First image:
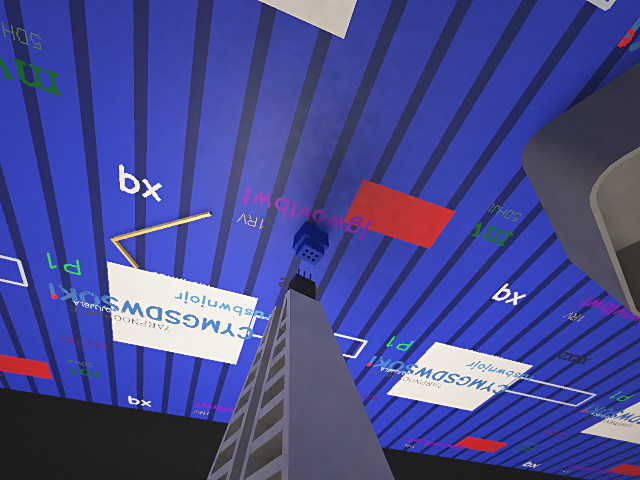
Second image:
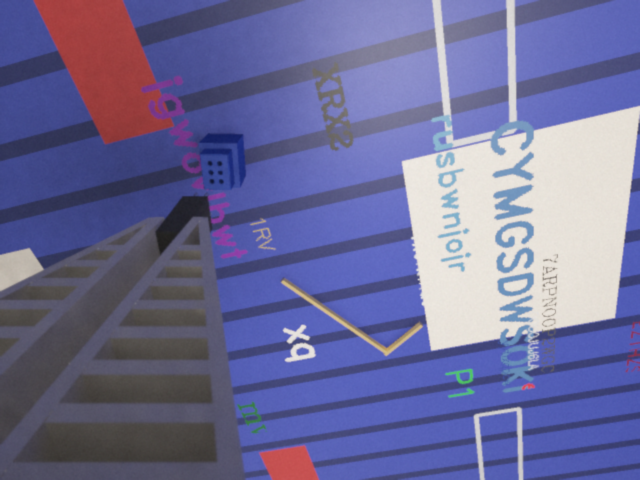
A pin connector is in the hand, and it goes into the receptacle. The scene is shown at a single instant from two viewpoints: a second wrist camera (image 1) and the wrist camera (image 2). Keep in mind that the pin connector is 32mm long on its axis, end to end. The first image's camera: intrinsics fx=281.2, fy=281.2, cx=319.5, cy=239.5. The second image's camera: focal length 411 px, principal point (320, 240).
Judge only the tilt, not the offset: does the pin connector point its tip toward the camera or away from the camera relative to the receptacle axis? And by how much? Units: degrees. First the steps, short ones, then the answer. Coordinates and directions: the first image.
Tip at (302, 274)
10 mm back along its center line: (302, 286)
If it were straight, that would be at (302, 286)
The difference has a component of 0.0 px away from the camera
At about 1.43 px/mm, that's 0.0 / 1.43 = 0.0 mm
Its rear end leans asin(0.0 / 10) = 0° that way
So: 0°
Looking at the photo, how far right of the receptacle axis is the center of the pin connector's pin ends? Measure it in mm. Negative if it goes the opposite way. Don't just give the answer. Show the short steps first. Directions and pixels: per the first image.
Tip at (302, 274), receptacle at (310, 255)
Gap along the axis ≈ 19.8 mm
Pushed straight in, it lands at (304, 252)
Its miss has a component of 5.8 px left
Scale that way ≈ 1.66 px/mm
Offset = 5.8 / 1.66 = 3.5 mm
So: -3.5
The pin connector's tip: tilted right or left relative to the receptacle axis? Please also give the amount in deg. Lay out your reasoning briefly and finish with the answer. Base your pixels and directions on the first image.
Tip at (302, 274)
10 mm back along its center line: (302, 286)
If it were straight, that would be at (302, 286)
The difference has a component of 0.0 px right
At about 1.95 px/mm, that's 0.0 / 1.95 = 0.0 mm
Its rear end leans asin(0.0 / 10) = 0° that way
So: 0°
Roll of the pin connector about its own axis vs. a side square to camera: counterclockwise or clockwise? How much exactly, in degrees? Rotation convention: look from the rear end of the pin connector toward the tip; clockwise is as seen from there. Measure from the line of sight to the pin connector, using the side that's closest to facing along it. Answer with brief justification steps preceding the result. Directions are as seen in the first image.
Across its tip, its midline runs from (296, 270) to (309, 277)
Square to the camera, that would run from (295, 273) to (310, 274)
So it's rolled about 28° clockwise
So: 28° clockwise
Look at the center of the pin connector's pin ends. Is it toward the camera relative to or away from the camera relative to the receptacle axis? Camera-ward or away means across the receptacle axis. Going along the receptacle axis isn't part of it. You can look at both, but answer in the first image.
toward
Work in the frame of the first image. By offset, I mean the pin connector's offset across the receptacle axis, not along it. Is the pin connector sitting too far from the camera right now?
No
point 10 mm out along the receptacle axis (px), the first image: (309, 266)
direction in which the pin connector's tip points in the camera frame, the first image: [0.00, -0.56, 0.83]
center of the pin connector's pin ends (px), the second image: (203, 204)
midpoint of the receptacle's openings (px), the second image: (215, 172)
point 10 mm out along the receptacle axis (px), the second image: (209, 182)
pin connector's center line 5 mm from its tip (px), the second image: (199, 210)
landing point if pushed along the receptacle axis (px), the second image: (216, 183)
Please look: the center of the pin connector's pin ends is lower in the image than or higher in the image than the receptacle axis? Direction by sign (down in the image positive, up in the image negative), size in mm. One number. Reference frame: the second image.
4.1
